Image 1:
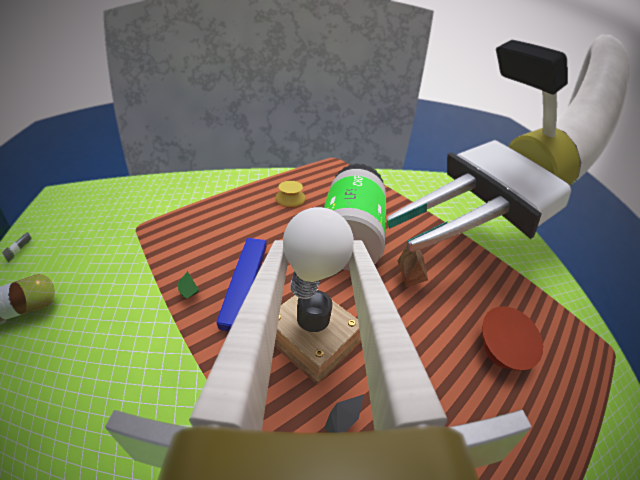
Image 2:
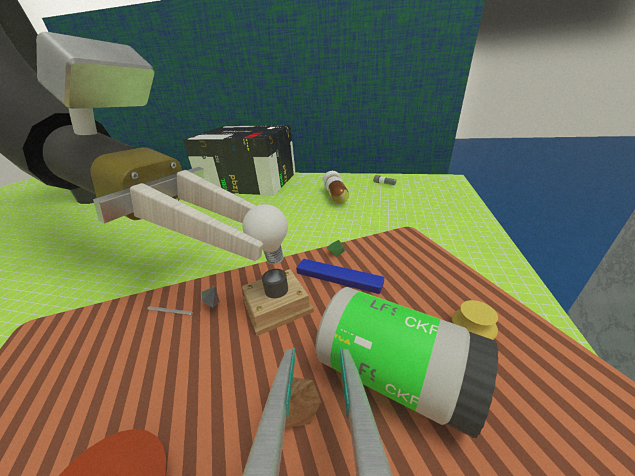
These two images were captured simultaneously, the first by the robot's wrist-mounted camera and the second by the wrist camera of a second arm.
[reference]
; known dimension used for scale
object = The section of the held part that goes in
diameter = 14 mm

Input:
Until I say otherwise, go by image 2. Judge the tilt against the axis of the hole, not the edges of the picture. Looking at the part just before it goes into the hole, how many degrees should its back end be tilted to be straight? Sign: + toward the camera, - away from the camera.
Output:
-8.4°
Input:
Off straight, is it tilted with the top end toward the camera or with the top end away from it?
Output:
Top toward
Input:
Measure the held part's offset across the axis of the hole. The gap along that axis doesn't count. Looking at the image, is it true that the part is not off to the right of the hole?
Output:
No
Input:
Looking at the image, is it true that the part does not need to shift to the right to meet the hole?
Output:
Yes
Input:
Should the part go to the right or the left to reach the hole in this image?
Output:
The left
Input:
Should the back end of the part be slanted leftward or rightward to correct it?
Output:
It should be slanted rightward.
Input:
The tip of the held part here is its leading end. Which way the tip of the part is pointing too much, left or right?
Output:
It points too much to the right.
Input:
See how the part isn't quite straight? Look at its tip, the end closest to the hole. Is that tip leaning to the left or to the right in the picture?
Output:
Right
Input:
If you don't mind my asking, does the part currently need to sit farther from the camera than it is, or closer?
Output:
closer
